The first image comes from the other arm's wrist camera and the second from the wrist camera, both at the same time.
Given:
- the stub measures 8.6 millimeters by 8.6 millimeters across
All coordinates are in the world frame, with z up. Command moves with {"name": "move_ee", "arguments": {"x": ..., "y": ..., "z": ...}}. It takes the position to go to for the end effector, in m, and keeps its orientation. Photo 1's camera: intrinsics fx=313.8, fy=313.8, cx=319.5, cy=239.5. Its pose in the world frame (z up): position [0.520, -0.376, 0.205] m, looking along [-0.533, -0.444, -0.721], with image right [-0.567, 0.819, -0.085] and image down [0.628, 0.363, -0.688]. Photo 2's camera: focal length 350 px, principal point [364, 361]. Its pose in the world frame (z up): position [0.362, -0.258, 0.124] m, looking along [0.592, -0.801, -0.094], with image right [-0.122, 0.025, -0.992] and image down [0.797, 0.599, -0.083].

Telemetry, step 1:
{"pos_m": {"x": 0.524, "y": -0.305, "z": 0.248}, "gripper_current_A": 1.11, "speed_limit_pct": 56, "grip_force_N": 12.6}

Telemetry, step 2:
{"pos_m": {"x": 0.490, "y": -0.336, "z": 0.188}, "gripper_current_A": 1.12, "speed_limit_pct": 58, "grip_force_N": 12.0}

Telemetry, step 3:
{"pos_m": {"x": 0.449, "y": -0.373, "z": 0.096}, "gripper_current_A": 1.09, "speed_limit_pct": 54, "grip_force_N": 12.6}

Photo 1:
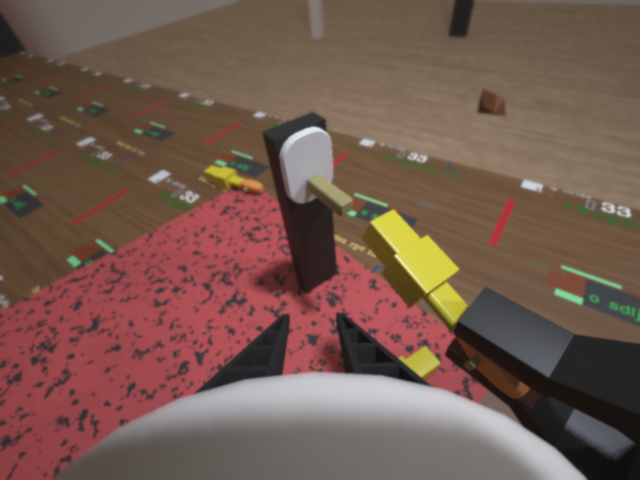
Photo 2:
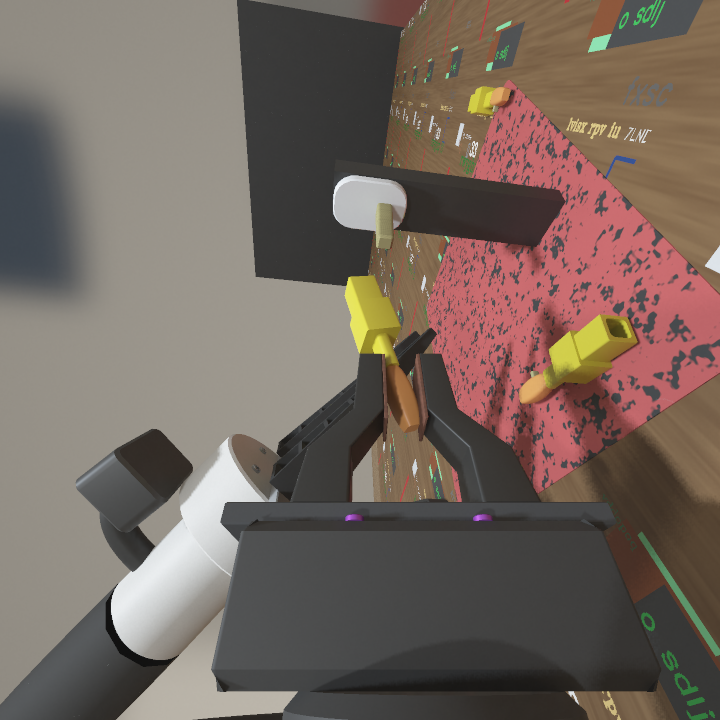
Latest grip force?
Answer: 12.6 N

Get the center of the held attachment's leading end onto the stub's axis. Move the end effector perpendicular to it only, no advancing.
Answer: {"name": "move_ee", "arguments": {"x": 0.444, "y": -0.371, "z": 0.084}}

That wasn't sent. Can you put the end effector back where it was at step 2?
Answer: {"name": "move_ee", "arguments": {"x": 0.490, "y": -0.336, "z": 0.188}}
